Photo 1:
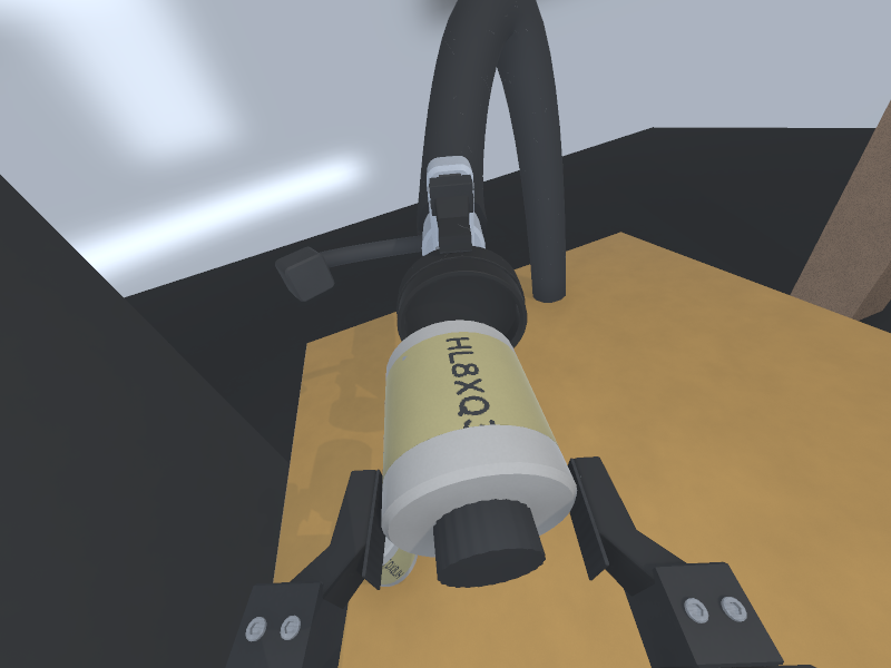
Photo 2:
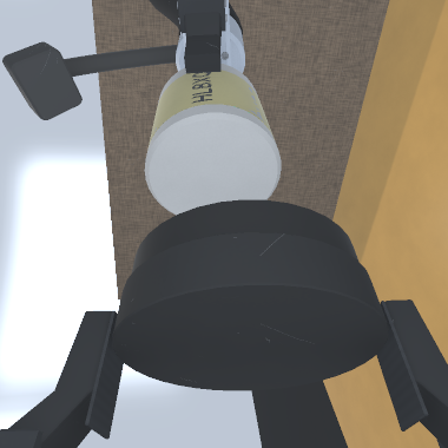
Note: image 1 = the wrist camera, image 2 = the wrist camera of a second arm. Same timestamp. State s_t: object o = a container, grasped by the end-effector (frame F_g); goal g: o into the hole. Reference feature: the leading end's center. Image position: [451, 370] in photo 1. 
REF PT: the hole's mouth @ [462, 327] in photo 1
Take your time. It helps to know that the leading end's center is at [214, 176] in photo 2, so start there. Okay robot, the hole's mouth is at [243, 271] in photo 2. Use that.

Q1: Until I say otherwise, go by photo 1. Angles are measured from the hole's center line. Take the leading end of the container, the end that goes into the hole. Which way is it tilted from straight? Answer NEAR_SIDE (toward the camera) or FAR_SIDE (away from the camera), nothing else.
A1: FAR_SIDE
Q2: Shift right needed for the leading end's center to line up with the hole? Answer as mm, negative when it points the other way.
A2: 7
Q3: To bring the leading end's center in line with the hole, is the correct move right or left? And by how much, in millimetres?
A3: Right, 7 mm
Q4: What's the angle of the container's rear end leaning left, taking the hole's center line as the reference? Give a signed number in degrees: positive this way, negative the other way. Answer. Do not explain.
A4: -6
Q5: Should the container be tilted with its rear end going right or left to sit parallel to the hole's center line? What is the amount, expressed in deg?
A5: Left, 6 degrees
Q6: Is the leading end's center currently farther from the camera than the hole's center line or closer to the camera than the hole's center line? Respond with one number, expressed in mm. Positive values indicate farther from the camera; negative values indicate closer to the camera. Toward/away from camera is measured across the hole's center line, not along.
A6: -11
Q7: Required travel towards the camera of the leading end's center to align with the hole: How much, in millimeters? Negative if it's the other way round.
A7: -11
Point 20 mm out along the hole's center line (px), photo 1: [464, 351]
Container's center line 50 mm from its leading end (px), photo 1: [471, 470]
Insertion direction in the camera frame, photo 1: [-0.02, -0.67, 0.74]
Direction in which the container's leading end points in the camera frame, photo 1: [-0.13, -0.61, 0.78]
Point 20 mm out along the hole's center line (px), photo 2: [241, 227]
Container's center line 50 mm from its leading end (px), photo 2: [210, 123]
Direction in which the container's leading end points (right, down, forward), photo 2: [0.07, 0.57, -0.82]
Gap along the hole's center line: 43 mm
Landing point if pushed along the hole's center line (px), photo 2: [213, 261]
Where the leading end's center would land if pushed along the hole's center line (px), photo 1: [448, 314]
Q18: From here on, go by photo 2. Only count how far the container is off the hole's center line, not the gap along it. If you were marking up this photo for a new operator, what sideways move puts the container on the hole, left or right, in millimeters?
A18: Right, 11 mm
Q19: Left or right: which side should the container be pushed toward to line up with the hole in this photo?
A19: right
